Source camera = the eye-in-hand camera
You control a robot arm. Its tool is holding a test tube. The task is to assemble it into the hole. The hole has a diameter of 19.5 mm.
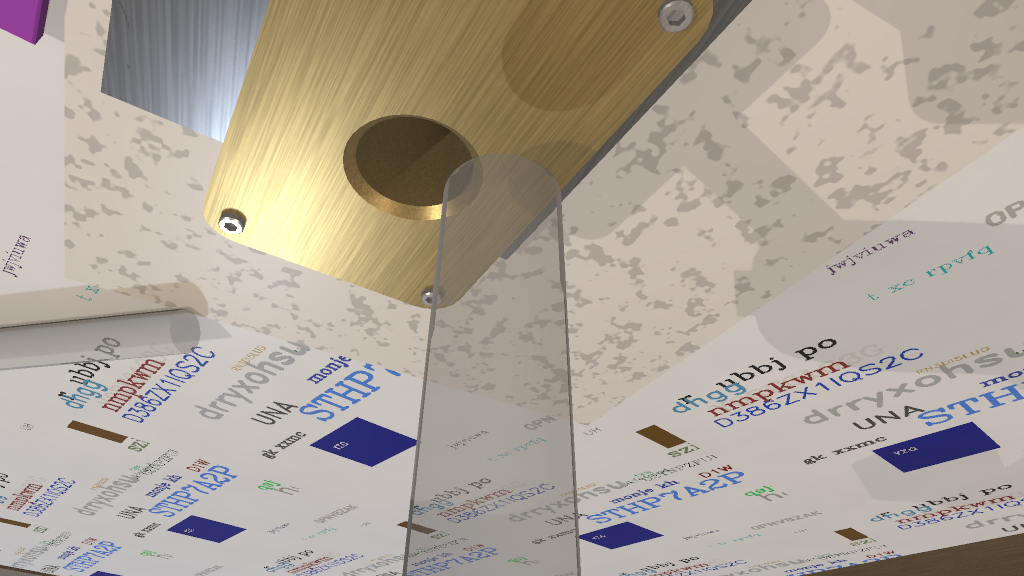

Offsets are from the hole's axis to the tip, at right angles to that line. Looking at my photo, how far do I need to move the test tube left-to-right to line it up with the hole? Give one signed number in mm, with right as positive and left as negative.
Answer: -14.0 mm
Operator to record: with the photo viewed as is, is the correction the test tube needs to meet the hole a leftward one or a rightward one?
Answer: Leftward
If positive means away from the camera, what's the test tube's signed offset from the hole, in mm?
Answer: -9.0 mm
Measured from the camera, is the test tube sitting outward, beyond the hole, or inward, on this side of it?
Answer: Inward
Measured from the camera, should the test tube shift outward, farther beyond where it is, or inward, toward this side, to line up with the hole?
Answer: Outward
